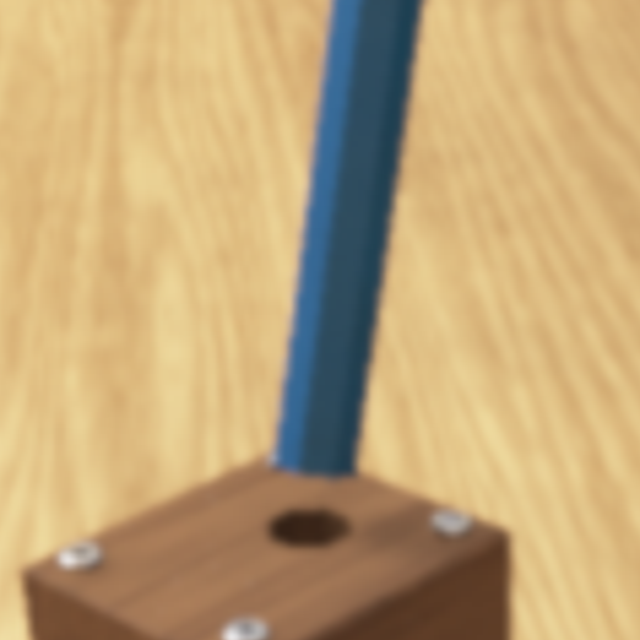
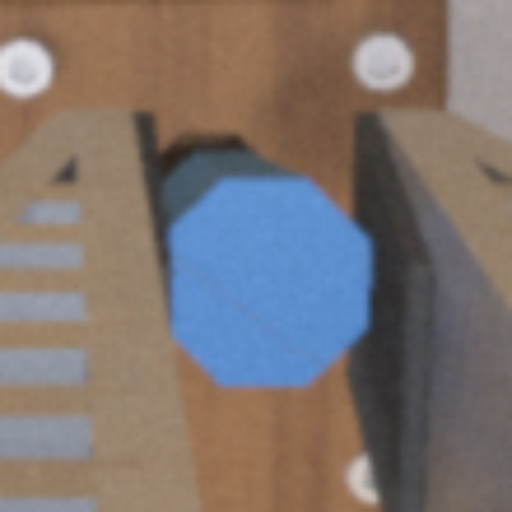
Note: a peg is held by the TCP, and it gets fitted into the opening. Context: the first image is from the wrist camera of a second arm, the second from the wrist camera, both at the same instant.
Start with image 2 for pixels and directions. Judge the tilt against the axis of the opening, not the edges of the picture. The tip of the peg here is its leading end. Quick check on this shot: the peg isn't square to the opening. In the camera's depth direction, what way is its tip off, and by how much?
Away from the camera, 15°
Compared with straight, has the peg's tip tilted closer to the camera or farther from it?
Farther from the camera.
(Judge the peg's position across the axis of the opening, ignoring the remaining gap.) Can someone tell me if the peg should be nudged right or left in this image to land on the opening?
It should be nudged left.
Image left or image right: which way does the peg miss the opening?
Image right
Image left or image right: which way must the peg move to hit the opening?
Image left
